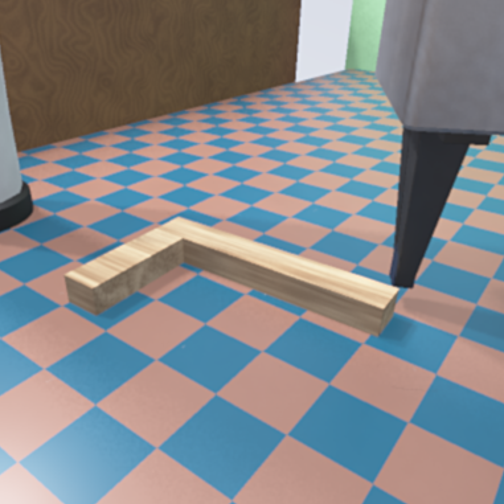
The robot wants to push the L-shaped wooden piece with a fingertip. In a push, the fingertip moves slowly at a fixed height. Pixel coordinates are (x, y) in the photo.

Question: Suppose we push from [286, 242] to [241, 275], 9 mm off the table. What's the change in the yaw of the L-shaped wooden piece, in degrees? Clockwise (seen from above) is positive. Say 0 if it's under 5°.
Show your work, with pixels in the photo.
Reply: In the photo, it goes mostly left.
The center of mass is at [220, 268].
The push's line passes below the center of mass.
Pushing left, below the center of mass, turns it clockwise.
Answer: 16
